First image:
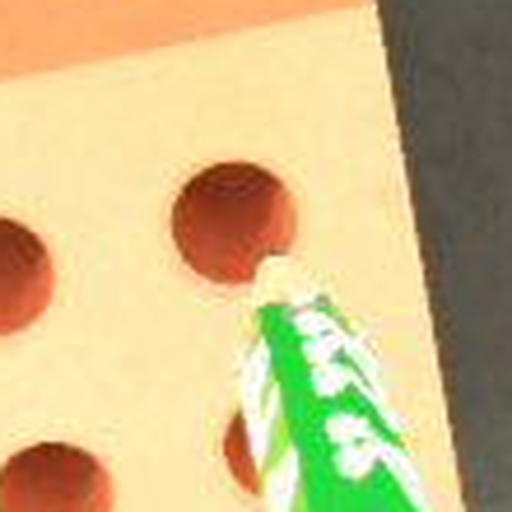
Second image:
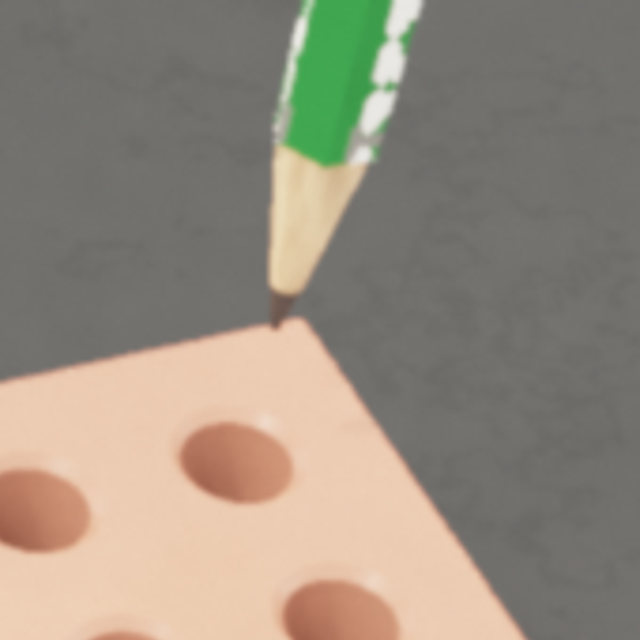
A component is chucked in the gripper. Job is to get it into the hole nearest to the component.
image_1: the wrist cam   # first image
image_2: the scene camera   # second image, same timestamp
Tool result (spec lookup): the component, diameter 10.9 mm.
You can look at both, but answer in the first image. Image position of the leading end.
[269, 249]
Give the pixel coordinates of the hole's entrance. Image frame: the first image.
[235, 228]
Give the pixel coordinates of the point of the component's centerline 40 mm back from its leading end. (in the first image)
[324, 435]
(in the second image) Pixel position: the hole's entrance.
[239, 454]
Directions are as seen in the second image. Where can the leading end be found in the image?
[274, 328]
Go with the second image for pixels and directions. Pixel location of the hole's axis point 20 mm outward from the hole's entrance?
[278, 308]
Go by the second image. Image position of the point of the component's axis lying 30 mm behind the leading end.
[340, 81]
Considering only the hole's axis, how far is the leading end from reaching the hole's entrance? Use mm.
14.3 mm
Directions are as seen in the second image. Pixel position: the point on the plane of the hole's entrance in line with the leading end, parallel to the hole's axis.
[246, 431]
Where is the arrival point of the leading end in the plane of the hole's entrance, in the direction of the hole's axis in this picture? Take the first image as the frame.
[254, 194]
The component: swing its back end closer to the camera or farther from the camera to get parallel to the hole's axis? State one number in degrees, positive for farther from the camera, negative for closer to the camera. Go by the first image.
1
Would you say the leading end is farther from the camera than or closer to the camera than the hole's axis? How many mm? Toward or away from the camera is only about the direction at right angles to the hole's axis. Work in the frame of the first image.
closer, 2.7 mm
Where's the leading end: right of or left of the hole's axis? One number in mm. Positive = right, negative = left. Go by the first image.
2.5
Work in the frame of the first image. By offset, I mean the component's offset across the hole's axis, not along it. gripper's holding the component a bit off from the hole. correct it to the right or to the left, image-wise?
to the left
